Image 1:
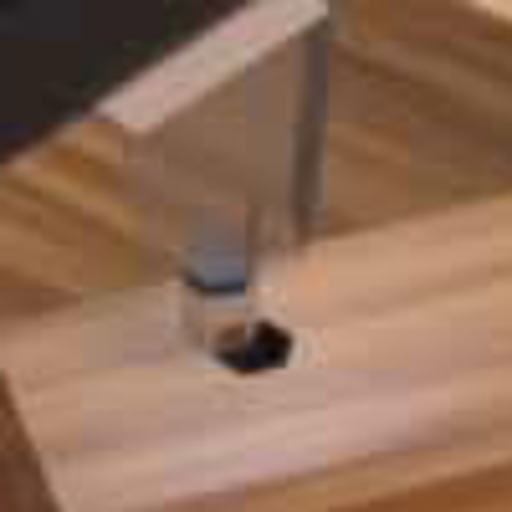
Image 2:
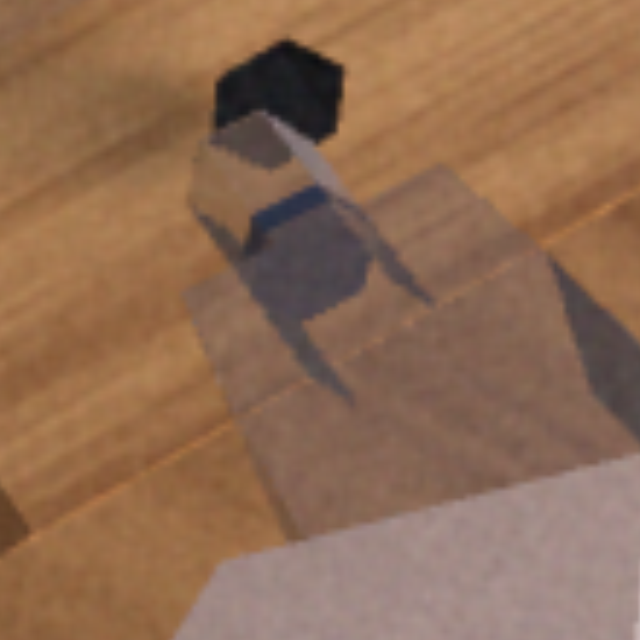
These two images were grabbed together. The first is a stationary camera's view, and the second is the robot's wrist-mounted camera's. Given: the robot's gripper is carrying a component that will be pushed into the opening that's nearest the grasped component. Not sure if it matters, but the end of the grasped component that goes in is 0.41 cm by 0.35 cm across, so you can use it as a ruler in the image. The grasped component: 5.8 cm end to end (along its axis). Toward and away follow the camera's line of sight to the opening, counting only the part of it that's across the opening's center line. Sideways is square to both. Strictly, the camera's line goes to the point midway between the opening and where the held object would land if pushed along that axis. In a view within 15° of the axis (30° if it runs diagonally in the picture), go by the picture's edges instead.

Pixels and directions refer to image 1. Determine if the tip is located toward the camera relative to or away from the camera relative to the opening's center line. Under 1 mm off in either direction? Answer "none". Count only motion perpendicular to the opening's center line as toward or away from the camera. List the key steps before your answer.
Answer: Image 1: tip at (219, 332), opening at (253, 347)
Image 2: tip at (246, 168), opening at (278, 105)
Let g be the gap along the axis, d the offset away from image 1's camera, and s the offset to the right in image 1
s ≈ -1.7 mm
In image 1 it looks 1.0 mm out along the axis: 0.73 g + 0.69 d = 1.0
In image 2 it looks 1.1 mm out along the axis: 0.6 g - 0.77 d + 0.23 s = 1.1
Solving: g = 1.8 mm, d = -0.5 mm
Answer: none

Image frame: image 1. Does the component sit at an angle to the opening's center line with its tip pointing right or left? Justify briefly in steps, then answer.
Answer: Tip at (219, 332)
10 mm back along its center line: (218, 189)
If it were straight, that would be at (207, 189)
The difference has a component of 11.5 px right
At about 19.58 px/mm, that's 11.5 / 19.58 = 0.6 mm
Its back end leans asin(0.6 / 10) = 3° that way, so its tip points left
Answer: left

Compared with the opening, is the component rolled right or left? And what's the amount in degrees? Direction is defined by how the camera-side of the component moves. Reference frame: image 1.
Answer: left, 7°
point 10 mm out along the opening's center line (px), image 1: (242, 206)
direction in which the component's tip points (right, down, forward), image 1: [0.03, 0.67, 0.74]
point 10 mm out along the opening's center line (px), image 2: (396, 291)
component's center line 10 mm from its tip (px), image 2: (383, 355)
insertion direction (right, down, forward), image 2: [-0.38, -0.60, 0.70]
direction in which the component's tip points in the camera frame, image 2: [-0.44, -0.58, 0.69]
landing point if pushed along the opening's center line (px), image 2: (226, 136)
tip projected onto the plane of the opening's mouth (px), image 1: (222, 356)
